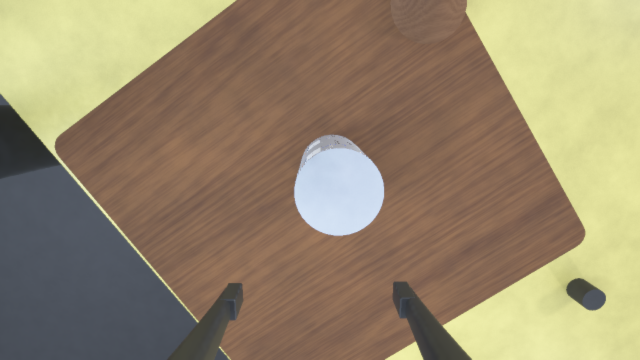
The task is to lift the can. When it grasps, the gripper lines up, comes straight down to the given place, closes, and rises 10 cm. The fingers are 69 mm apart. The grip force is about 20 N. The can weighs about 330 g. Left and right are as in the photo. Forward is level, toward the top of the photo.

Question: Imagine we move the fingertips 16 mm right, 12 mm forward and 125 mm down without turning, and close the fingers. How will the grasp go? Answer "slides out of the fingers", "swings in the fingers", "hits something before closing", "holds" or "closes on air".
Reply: holds

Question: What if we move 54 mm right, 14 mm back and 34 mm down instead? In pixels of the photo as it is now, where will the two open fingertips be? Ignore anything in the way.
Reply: [352, 283] and [474, 282]

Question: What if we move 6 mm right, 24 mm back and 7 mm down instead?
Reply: [259, 329] and [398, 328]
